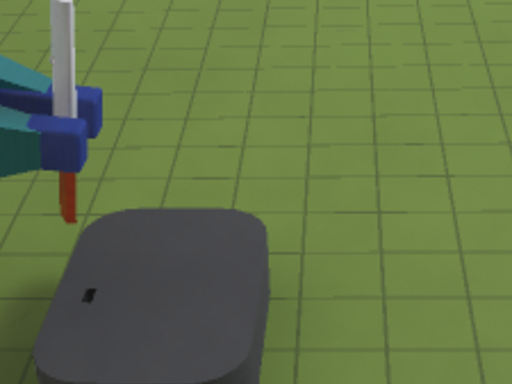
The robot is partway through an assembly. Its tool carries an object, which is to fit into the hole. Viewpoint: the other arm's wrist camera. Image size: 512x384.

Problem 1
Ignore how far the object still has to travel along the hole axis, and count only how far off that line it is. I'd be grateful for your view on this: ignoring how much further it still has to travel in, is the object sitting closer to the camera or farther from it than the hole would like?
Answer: farther
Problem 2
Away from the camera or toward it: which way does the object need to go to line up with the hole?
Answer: toward
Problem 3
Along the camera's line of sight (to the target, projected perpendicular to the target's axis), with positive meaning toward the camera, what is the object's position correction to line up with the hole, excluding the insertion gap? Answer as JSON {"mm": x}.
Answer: {"mm": 3}
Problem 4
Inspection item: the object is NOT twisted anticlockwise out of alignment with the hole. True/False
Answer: False
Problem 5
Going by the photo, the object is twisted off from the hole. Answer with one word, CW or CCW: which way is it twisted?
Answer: CCW
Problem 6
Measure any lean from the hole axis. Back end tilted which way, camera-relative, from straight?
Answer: Toward the camera.
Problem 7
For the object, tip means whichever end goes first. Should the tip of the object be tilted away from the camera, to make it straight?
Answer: No
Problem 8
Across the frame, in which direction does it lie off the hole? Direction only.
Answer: left
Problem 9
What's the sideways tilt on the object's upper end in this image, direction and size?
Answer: Right, 7°
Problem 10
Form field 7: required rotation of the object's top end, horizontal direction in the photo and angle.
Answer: Left, 7°
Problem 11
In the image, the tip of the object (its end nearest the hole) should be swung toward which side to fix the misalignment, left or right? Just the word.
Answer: right
